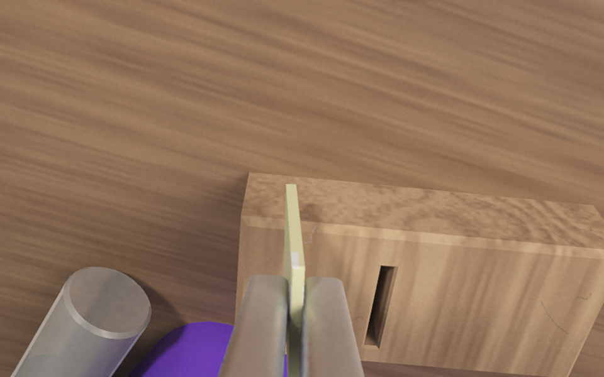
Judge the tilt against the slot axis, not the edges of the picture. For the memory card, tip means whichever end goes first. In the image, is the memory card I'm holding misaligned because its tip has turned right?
No

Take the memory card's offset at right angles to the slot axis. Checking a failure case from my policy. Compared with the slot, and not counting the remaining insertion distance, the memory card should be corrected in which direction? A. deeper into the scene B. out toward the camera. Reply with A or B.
A

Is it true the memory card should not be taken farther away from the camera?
No

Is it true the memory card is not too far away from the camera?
Yes

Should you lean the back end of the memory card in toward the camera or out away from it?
away

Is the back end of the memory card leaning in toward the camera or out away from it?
toward

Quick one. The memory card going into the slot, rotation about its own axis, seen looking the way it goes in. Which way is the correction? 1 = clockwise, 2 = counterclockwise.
1

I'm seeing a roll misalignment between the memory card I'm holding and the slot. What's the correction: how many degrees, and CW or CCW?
4° CW

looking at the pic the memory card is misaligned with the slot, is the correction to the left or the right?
to the right

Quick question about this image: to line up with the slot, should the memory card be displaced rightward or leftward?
It should be displaced rightward.

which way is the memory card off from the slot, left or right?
left
